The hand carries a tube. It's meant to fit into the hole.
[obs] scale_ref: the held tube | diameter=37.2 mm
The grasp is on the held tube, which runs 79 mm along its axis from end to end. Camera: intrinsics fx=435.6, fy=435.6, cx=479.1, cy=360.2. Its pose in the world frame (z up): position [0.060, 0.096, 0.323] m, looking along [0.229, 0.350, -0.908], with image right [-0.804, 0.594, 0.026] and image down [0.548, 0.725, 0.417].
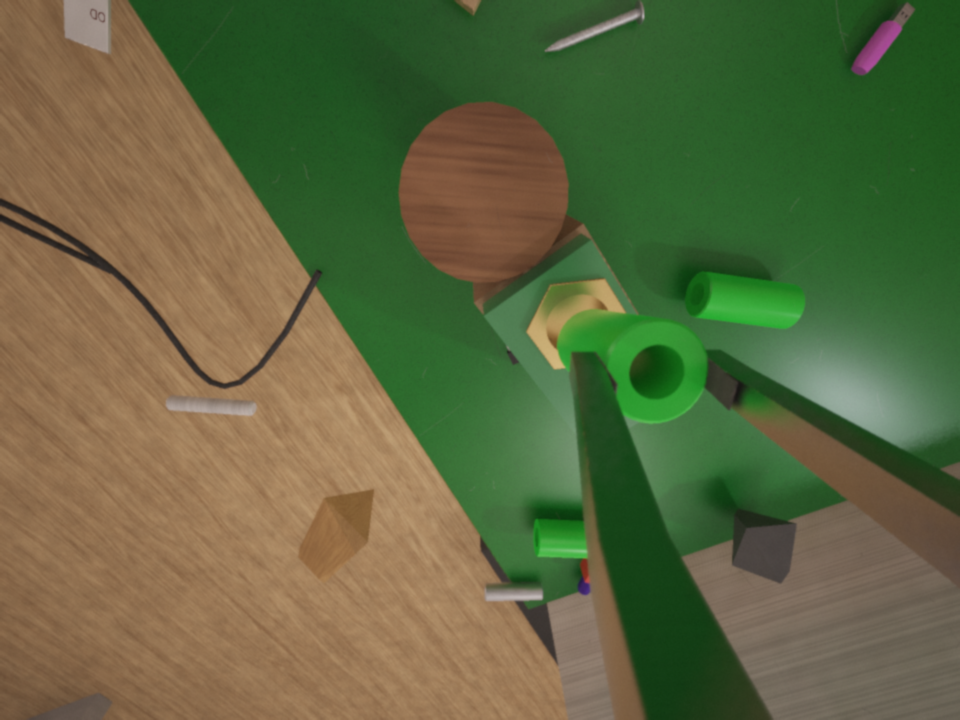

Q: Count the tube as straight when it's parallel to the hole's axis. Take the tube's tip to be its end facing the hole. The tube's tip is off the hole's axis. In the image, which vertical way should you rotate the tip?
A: Up
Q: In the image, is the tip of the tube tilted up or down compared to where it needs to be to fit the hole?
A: down
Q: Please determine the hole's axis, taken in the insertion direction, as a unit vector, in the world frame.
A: [0.00, 0.00, -1.00]
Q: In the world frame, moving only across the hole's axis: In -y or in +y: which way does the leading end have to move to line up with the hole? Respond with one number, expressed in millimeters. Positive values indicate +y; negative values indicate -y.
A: 1.0
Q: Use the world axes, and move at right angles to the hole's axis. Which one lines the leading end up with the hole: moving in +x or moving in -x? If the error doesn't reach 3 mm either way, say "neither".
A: neither
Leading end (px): (592, 344)
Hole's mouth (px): (578, 326)
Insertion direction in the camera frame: [-0.03, -0.42, 0.91]
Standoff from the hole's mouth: 31.1 mm
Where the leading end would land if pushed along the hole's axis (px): (578, 324)
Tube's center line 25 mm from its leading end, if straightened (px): (606, 365)
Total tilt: 16°
